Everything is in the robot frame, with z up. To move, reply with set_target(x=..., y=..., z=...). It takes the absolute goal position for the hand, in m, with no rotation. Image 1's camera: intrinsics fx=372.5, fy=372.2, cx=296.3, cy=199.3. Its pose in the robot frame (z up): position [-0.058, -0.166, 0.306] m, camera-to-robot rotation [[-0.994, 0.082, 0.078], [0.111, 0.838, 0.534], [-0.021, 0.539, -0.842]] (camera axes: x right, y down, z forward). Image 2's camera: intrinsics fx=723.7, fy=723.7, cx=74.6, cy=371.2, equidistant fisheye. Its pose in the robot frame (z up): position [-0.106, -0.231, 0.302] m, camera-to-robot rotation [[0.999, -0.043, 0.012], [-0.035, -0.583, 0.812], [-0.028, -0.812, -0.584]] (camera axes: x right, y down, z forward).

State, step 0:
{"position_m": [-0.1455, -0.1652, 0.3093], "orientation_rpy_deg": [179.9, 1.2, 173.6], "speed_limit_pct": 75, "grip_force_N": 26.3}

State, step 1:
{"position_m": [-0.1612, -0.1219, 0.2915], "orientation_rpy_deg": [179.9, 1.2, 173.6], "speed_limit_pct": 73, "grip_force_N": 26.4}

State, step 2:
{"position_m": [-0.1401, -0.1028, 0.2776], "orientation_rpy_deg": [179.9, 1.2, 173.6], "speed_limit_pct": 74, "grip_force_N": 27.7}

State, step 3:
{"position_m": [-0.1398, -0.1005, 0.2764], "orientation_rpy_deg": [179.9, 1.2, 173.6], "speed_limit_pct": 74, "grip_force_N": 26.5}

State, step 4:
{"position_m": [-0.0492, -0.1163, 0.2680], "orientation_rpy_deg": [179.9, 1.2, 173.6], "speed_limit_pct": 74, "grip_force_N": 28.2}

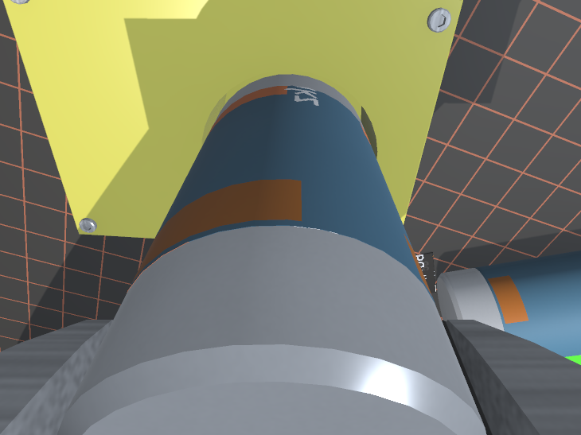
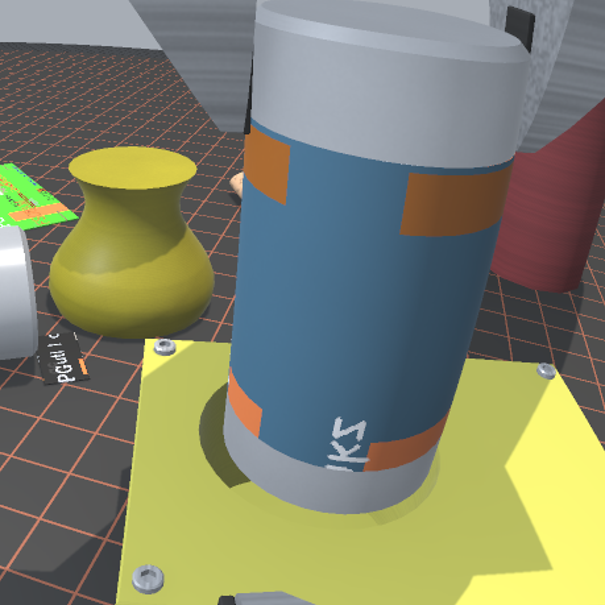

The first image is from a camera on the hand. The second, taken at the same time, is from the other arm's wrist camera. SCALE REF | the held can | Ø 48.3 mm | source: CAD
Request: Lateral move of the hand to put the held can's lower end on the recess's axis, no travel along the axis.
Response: set_target(x=-0.0486, y=-0.1114, z=0.2680)

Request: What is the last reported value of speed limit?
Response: 74%

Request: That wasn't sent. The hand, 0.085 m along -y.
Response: set_target(x=-0.0492, y=-0.2013, z=0.2680)
